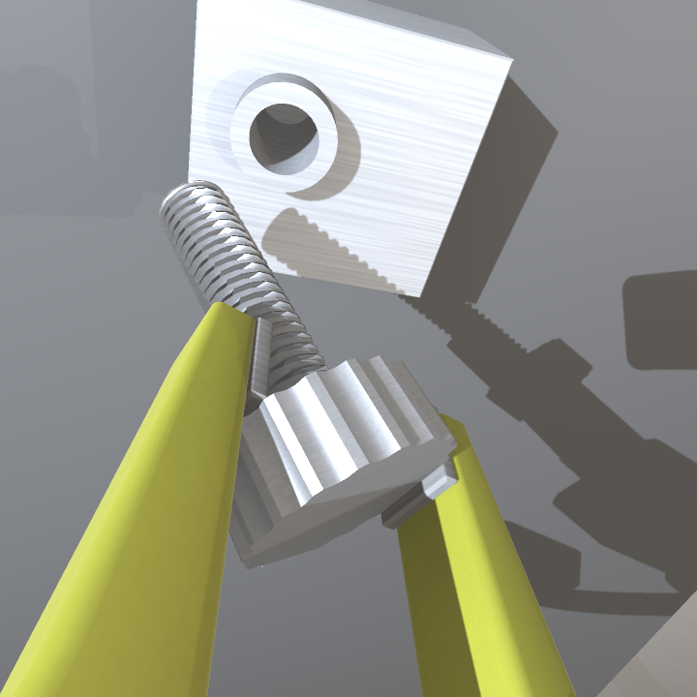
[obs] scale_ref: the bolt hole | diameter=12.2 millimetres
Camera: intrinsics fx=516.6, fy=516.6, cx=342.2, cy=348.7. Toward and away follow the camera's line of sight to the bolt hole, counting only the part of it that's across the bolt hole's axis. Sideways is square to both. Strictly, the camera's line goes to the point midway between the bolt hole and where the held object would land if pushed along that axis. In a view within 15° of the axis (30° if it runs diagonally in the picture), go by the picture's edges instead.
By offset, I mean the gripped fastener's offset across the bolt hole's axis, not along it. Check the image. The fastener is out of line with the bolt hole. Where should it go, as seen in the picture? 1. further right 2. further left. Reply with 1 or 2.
1

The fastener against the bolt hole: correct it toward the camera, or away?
toward the camera

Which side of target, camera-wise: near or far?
Far.

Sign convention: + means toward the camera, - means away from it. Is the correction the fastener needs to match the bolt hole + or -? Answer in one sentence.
The correction is +.

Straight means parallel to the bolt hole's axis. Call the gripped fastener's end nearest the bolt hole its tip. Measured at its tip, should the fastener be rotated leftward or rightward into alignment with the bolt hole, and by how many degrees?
Rightward, 31°

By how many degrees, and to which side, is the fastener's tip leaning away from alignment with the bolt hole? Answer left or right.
31 degrees, left

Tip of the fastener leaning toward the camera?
Yes

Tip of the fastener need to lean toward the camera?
No

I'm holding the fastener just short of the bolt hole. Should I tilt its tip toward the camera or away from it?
Away from the camera.
